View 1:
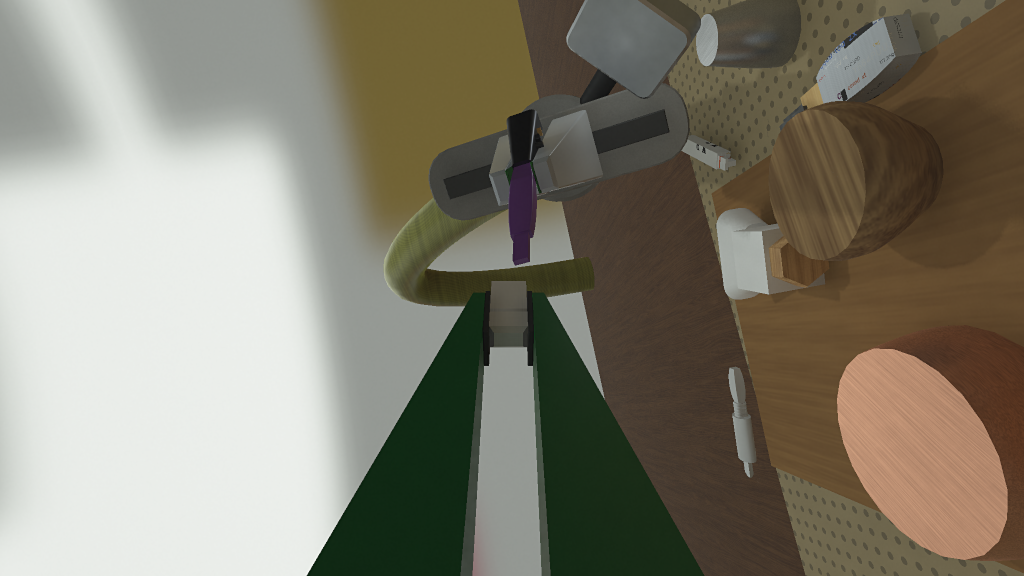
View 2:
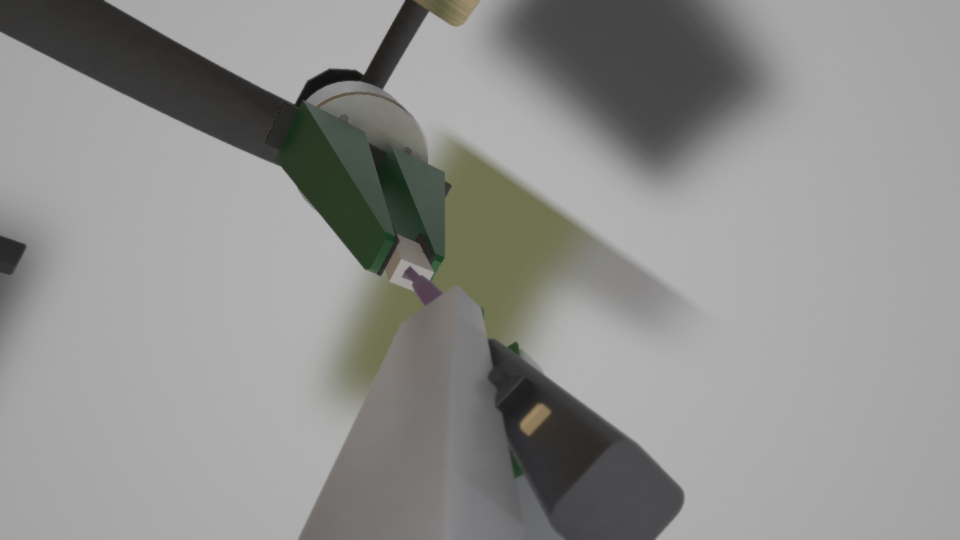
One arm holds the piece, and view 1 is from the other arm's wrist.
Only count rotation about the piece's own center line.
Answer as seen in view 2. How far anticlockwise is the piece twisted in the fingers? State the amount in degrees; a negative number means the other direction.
0
